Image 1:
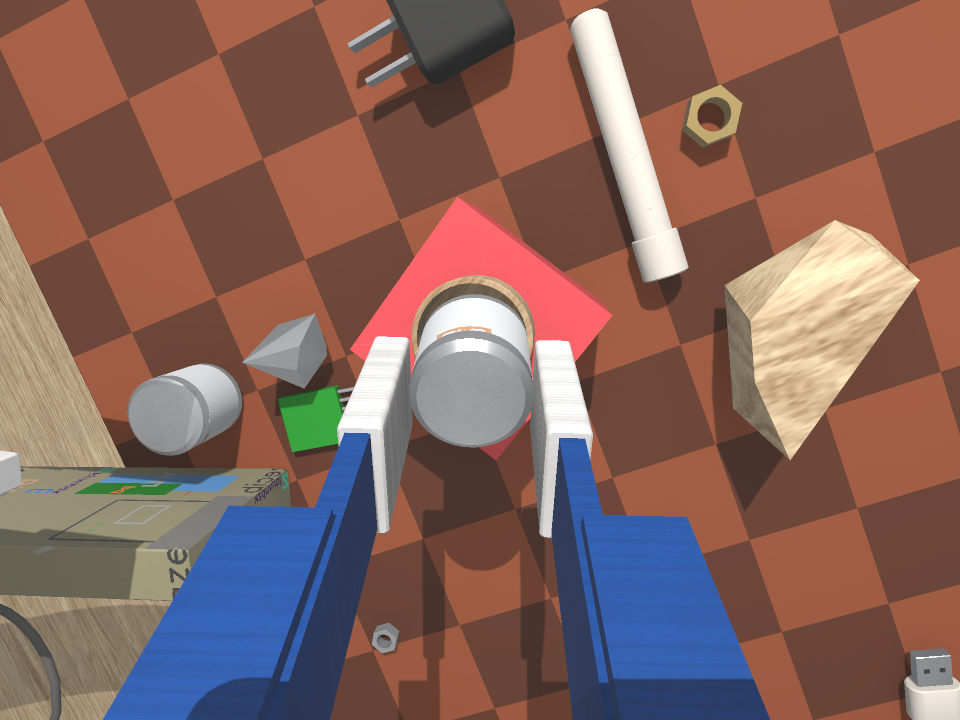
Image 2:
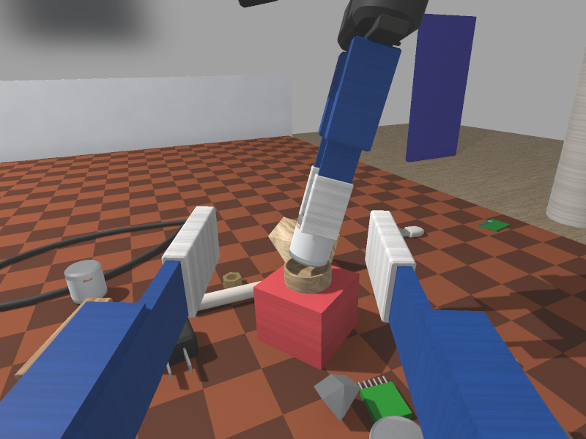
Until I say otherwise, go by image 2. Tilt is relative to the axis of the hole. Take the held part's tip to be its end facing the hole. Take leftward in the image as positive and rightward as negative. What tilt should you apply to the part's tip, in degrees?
-16°

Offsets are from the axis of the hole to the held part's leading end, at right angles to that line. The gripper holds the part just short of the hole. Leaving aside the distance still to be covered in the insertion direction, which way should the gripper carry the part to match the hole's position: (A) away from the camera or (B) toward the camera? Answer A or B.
B

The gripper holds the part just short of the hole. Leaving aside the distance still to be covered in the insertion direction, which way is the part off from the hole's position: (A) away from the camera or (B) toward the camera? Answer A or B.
A

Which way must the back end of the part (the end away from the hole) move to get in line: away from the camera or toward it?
Toward it

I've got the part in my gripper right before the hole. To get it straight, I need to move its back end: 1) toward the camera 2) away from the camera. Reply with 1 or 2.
1

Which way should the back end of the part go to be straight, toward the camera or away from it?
Toward the camera, by 7°.
